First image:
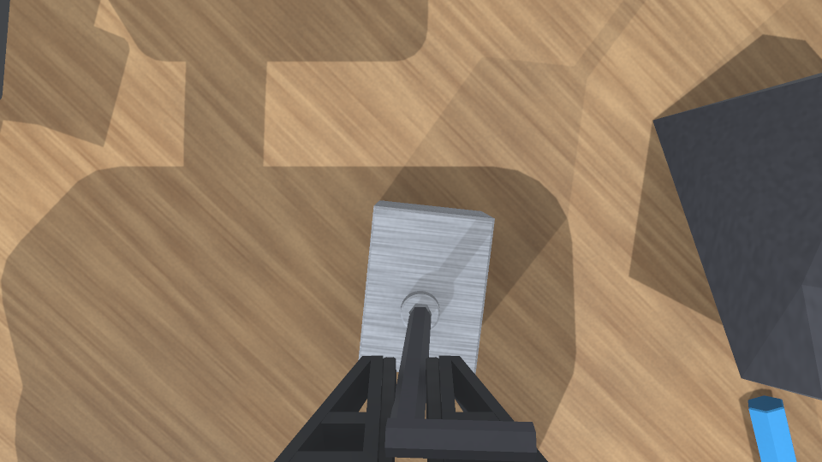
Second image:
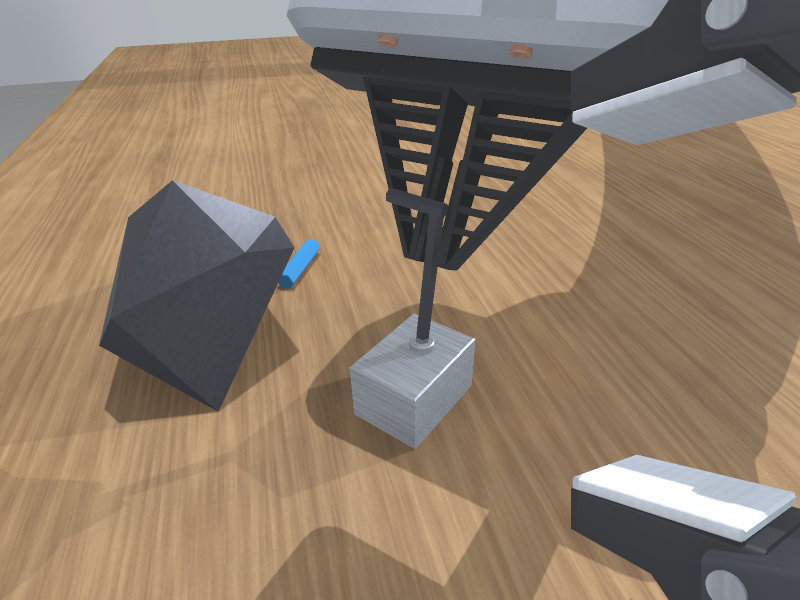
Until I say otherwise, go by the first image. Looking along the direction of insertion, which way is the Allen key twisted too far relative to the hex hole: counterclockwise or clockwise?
counterclockwise
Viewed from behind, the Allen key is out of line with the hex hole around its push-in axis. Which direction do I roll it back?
Clockwise
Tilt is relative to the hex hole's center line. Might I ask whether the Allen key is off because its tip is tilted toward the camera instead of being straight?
Yes
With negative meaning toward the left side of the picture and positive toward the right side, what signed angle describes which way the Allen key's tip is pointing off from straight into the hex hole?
+4°
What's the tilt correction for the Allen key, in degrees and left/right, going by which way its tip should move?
4° left
